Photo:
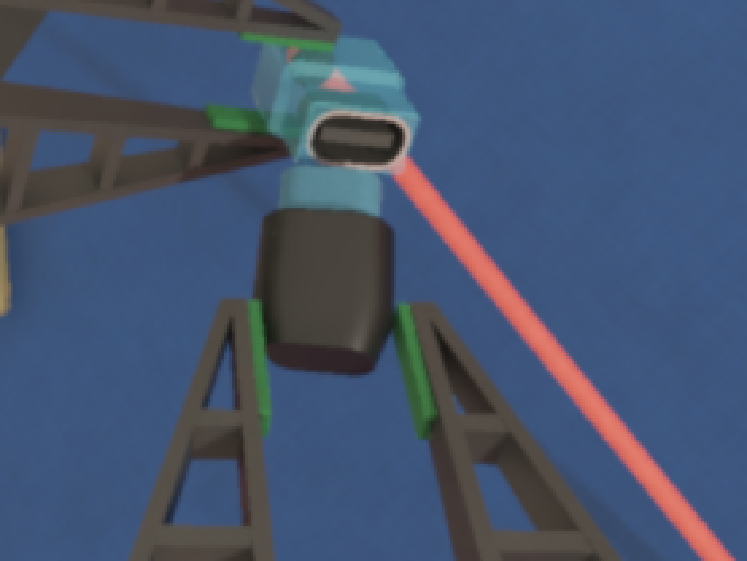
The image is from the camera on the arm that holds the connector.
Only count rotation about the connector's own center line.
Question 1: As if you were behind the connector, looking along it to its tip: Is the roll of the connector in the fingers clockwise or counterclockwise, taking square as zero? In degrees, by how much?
15° counterclockwise
